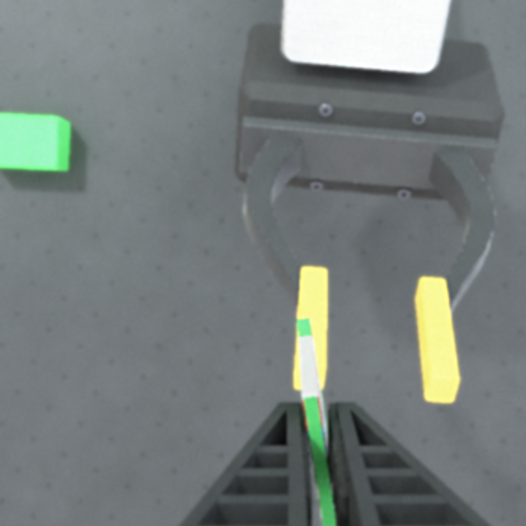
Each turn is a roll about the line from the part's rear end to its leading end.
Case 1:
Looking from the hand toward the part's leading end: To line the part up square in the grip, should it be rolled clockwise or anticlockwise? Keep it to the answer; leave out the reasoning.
clockwise
